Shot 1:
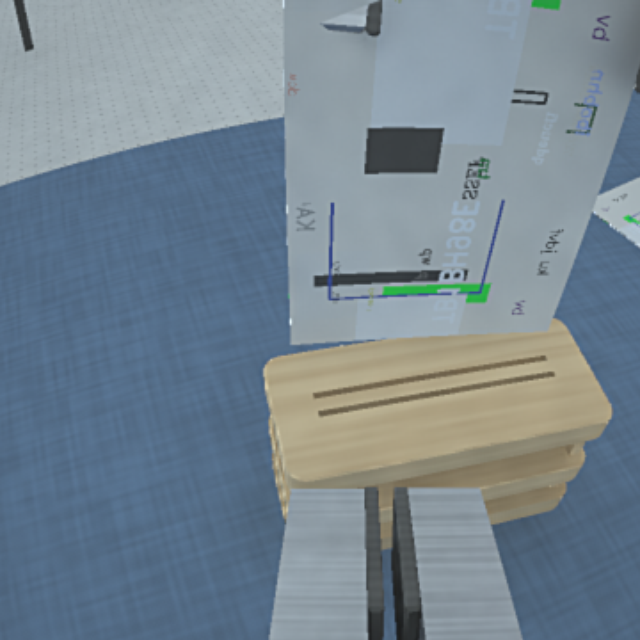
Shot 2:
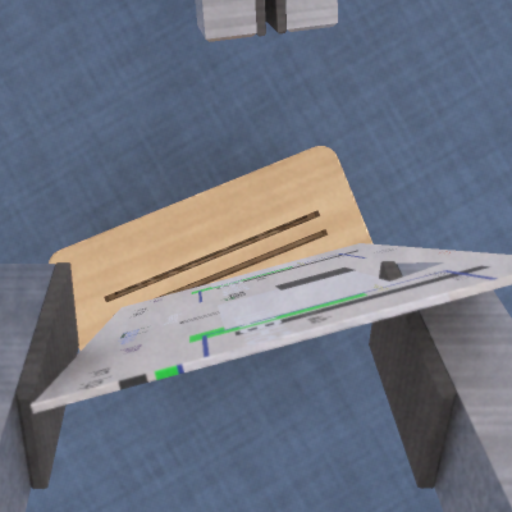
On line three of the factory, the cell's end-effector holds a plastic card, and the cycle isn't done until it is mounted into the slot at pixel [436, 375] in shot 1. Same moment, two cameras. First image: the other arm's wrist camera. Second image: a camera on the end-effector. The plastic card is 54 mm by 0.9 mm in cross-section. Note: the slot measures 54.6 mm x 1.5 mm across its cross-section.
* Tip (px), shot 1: (424, 335)
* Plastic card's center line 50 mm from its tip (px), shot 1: (464, 116)
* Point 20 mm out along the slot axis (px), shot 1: (451, 310)
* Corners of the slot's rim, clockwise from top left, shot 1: (316, 392), (542, 355), (544, 360), (317, 398)
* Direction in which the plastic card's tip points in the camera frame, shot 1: [-0.05, 0.55, 0.84]
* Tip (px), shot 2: (241, 277)
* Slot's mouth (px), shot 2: (219, 275)
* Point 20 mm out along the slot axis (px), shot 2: (223, 281)
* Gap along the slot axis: 12.2 mm
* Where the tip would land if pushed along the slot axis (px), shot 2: (237, 273)
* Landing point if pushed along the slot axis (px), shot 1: (417, 373)

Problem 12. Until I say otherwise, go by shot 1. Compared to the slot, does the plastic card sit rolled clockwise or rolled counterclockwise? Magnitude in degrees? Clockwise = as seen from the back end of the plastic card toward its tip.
Clockwise, 7 degrees

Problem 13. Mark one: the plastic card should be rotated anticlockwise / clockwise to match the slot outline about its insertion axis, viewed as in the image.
anticlockwise

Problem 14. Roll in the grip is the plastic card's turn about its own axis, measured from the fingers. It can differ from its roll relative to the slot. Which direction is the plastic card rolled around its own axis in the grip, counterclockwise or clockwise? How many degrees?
Counterclockwise, 15 degrees

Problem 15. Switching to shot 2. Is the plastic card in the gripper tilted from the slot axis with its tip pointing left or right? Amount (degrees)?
0 degrees

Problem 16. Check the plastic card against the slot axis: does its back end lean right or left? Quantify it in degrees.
0 degrees
